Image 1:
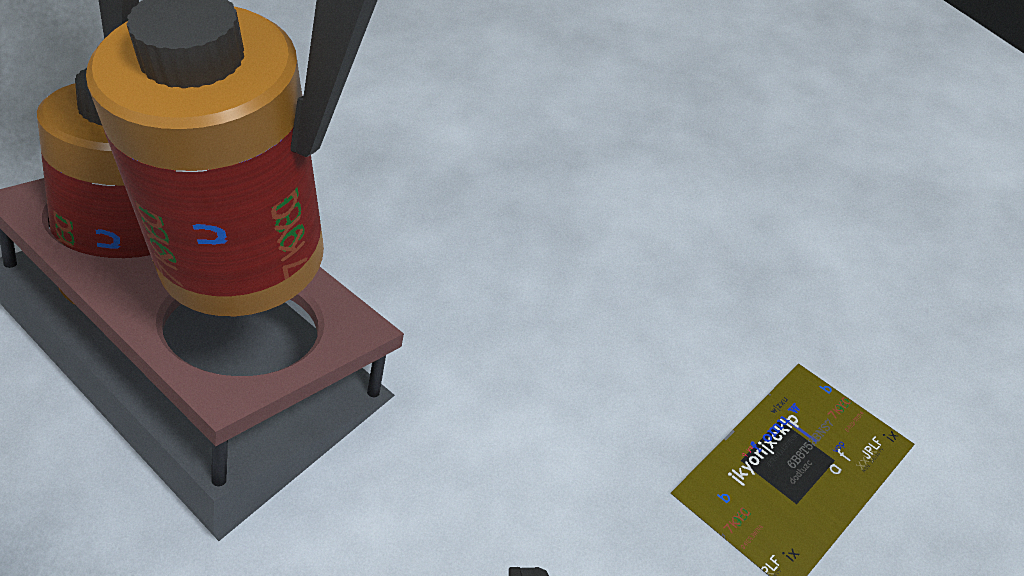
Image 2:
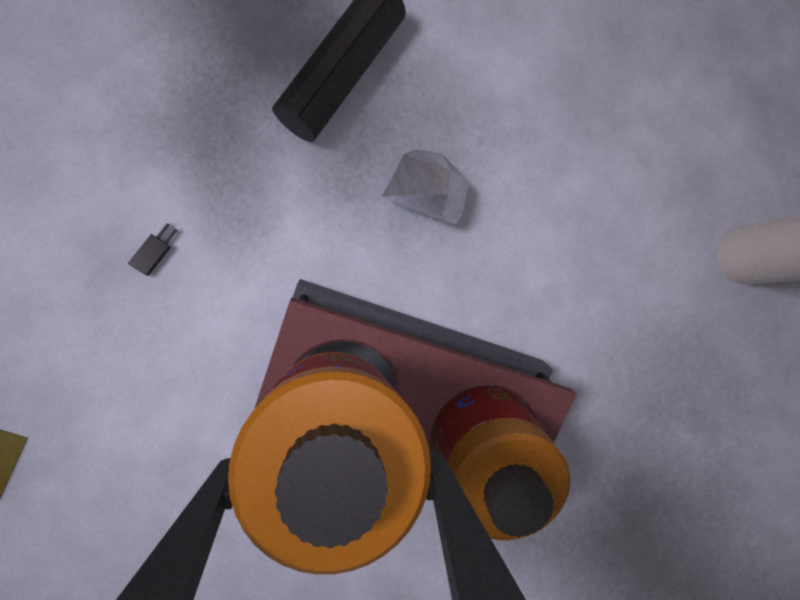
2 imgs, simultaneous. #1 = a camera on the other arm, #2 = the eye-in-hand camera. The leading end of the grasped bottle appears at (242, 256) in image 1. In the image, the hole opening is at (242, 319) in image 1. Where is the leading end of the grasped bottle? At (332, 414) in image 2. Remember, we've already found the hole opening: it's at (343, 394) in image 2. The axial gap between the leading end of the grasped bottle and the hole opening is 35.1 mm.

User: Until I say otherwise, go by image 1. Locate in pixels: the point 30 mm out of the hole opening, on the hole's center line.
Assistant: (245, 254)
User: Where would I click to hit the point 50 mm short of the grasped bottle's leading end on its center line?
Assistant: (214, 143)
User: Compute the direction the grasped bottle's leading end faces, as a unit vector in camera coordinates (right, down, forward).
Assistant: [-0.07, 0.63, 0.77]
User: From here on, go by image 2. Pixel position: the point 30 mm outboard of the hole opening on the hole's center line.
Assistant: (341, 422)
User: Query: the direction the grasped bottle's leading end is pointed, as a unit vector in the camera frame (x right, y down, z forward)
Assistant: [-0.14, 0.04, 0.99]
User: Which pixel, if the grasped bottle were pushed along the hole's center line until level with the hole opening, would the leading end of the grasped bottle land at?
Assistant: (335, 382)
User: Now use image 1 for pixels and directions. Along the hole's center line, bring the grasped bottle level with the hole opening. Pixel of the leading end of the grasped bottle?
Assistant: (239, 334)
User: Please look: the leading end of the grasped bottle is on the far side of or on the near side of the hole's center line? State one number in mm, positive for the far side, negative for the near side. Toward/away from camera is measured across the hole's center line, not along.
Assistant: -7.8
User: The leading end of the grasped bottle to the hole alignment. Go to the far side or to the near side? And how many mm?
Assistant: far side, 7.8 mm
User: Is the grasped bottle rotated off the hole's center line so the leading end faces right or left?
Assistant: right
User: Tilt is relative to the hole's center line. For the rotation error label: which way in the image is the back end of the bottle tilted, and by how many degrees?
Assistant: Left, 11°
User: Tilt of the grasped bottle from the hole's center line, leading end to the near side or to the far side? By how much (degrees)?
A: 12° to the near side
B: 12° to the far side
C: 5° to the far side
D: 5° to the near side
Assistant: B
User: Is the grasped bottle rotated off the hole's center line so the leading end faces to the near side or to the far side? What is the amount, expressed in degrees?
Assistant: far side, 12°
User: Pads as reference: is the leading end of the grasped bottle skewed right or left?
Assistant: right
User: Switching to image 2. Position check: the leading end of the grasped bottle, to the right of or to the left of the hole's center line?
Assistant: left
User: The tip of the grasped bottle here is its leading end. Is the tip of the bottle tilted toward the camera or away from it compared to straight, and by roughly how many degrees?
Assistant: Away from the camera, 16°
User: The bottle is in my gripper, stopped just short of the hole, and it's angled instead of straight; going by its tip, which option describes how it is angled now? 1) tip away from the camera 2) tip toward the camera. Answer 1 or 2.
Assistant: 1
